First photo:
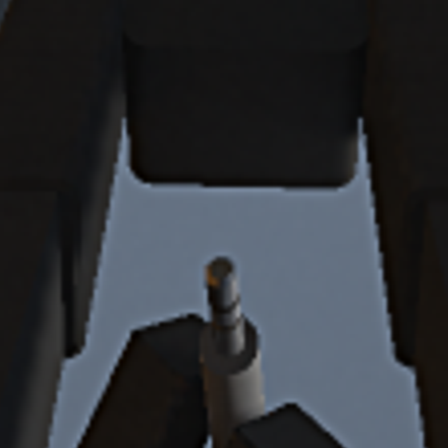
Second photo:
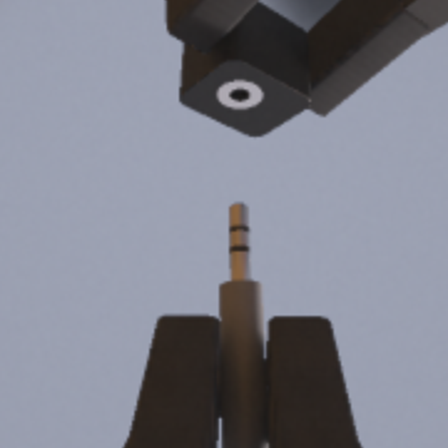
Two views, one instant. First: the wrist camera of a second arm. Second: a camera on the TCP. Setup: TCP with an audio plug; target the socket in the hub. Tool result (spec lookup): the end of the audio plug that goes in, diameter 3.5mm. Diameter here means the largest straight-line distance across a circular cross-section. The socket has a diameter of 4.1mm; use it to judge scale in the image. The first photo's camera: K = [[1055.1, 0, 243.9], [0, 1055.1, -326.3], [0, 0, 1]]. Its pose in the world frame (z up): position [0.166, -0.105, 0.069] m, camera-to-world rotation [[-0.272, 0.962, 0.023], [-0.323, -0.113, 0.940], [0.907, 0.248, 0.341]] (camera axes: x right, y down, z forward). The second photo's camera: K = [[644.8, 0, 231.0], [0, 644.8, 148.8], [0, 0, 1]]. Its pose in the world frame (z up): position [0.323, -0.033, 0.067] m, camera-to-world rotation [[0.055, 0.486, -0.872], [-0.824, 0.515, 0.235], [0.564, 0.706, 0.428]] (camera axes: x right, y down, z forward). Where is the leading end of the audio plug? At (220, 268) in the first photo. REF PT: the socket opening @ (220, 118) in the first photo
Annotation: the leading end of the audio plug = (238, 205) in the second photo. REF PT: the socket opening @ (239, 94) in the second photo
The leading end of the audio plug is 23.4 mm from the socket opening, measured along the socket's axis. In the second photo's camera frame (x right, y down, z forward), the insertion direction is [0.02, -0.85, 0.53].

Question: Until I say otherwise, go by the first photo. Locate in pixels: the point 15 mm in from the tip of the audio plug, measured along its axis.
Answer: (229, 348)

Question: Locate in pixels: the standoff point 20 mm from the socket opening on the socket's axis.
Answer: (219, 250)

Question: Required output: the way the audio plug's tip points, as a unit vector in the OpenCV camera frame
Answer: [-0.06, -0.88, -0.47]

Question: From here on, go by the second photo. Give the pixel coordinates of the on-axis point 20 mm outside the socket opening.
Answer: (238, 187)

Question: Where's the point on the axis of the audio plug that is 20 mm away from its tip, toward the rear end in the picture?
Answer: (241, 323)

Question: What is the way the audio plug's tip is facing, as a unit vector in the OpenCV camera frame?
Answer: [-0.02, -0.88, 0.47]

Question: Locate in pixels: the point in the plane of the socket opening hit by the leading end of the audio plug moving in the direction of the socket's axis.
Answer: (239, 95)

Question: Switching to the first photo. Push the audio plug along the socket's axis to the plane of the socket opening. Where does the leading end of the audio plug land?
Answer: (221, 116)

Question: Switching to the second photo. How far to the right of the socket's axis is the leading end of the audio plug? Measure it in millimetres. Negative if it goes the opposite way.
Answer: 0.0

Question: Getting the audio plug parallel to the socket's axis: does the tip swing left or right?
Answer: right

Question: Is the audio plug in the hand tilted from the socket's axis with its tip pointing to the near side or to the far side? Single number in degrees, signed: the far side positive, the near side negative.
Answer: -4

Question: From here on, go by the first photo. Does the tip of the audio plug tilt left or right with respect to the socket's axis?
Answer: left

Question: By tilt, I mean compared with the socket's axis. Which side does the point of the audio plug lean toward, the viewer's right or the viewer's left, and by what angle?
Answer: The viewer's left, 4°
